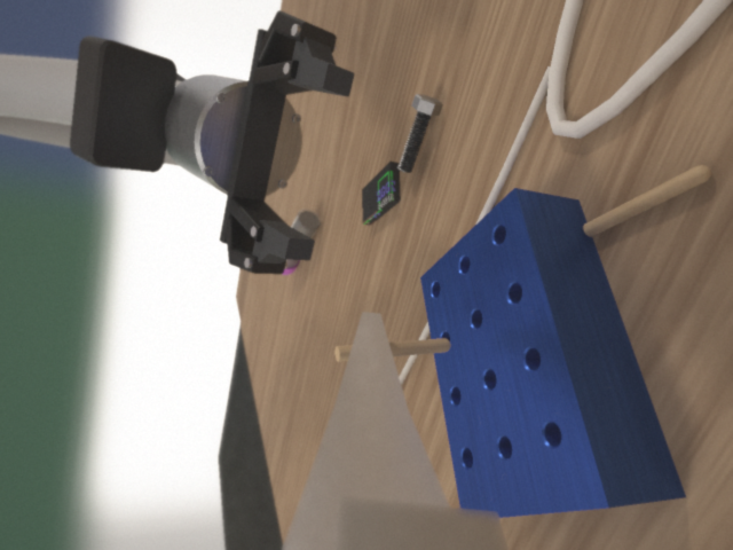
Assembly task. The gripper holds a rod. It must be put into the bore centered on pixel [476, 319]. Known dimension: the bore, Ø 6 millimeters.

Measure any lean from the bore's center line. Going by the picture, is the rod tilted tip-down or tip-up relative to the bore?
tip-up
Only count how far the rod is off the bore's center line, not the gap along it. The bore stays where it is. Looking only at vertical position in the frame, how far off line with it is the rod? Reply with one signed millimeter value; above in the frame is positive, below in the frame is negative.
-8.5 mm
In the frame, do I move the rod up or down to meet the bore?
up
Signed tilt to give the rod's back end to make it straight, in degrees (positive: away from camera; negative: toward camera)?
-3.0°
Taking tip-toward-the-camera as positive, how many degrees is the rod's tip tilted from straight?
3.0 degrees
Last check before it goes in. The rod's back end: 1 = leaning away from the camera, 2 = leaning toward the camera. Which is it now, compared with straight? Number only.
1
